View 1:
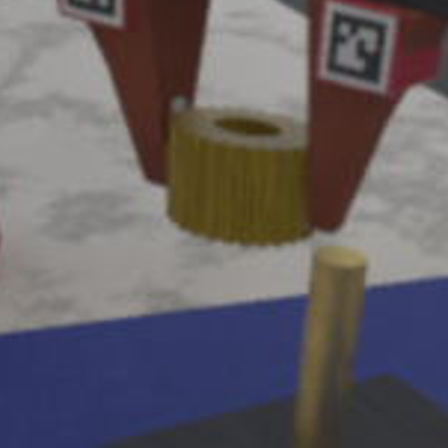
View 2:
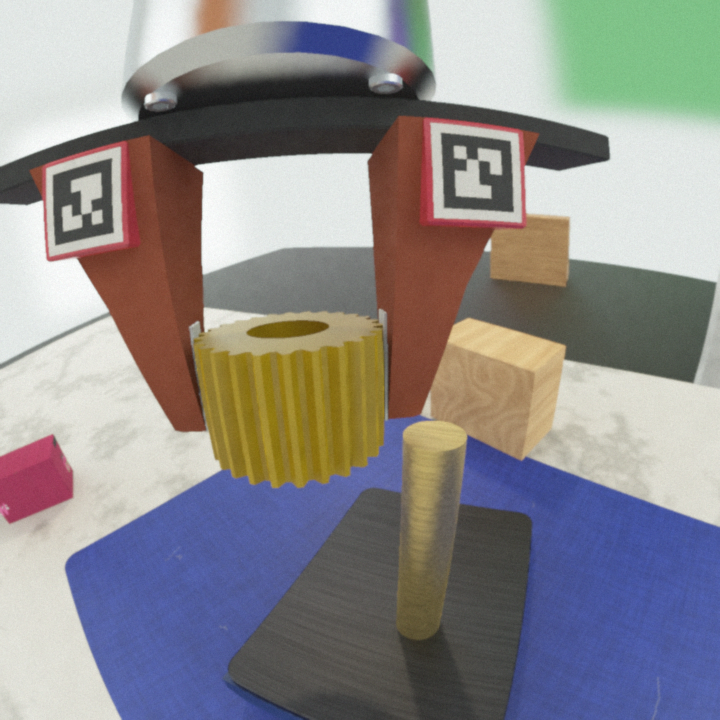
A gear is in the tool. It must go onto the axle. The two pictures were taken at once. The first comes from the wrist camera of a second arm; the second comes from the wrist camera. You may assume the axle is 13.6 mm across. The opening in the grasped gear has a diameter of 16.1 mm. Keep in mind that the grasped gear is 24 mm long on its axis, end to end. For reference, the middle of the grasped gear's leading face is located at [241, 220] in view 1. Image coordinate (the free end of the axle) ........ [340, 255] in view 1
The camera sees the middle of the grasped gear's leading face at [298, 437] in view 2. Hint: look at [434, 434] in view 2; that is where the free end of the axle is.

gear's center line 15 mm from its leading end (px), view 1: [245, 162]
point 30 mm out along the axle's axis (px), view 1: [356, 132]
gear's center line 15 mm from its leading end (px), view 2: [291, 370]
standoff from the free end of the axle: 0 mm
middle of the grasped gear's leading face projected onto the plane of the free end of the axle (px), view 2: [298, 438]
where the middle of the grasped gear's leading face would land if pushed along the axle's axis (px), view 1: [241, 221]
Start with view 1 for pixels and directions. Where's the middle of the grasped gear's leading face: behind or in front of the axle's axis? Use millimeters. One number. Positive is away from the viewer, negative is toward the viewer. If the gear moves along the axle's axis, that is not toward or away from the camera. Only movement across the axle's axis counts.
15
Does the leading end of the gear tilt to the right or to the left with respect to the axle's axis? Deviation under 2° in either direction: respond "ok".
ok
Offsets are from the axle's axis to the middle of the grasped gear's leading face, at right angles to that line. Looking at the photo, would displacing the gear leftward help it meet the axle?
No
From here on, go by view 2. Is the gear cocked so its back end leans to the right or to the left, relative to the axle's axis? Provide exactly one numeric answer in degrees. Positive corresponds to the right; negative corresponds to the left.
0
